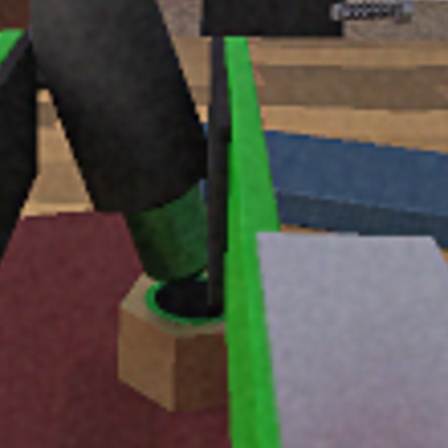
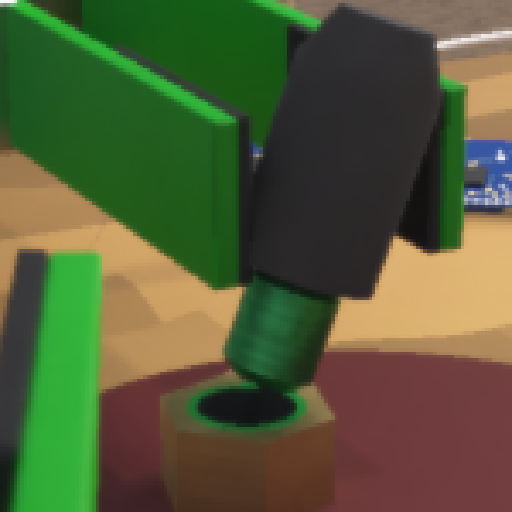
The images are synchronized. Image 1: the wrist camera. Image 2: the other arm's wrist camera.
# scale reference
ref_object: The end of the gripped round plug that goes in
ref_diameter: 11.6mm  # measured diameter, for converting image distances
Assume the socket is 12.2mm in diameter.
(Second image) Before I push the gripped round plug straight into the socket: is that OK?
No. Tilt the gripped round plug's upper end 19 degrees left and 9 degrees closer to the camera, pivoting on its lower end. Shift the gripped round plug 2.0 mm left and 0.5 mm farther from the camera. Then push it straight in.
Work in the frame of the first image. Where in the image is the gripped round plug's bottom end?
(186, 269)
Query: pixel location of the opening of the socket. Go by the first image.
(196, 298)
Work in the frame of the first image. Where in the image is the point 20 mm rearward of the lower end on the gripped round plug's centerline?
(139, 143)
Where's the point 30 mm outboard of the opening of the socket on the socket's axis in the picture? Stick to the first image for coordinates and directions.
(202, 96)
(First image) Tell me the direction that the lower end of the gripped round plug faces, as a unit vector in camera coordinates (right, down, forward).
[0.33, 0.93, 0.18]
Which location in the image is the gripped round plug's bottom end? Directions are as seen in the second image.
(263, 379)
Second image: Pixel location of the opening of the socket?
(246, 406)
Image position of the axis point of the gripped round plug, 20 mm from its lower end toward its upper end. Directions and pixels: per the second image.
(316, 225)
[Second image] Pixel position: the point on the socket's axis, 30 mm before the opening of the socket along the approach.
(245, 171)
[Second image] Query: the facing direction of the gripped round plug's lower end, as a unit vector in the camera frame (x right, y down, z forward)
[-0.31, 0.94, 0.15]
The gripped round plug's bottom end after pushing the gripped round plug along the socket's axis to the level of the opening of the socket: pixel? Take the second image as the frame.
(263, 408)
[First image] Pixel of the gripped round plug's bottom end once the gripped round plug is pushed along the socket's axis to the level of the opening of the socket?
(186, 293)
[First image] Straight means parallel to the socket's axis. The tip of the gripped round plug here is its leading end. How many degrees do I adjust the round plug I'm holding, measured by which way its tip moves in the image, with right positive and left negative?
-21°
